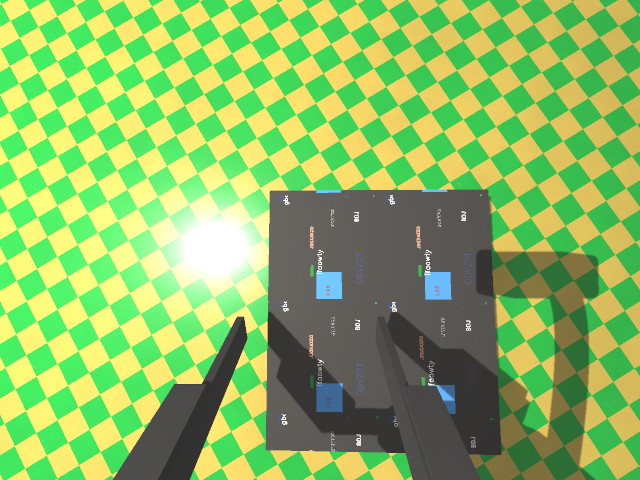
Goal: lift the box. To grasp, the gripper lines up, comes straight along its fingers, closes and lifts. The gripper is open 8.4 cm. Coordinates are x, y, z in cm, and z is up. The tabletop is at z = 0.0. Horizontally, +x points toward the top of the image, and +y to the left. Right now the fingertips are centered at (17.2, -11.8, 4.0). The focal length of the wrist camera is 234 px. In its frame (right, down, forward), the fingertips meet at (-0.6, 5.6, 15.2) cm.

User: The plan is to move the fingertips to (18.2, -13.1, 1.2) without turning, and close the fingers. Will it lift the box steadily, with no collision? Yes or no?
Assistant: No

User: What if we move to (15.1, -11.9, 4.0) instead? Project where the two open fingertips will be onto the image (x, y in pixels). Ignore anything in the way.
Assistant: (246, 360) and (377, 361)

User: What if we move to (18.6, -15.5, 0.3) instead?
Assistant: (307, 295) and (411, 295)

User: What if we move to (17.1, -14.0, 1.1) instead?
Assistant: (286, 316) and (396, 317)
